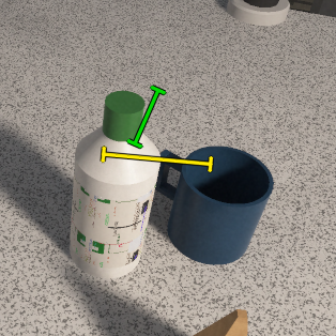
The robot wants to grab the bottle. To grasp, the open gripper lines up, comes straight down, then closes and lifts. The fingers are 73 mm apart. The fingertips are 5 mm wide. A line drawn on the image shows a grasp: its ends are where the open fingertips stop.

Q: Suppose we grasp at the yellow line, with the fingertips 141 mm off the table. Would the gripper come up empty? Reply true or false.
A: true
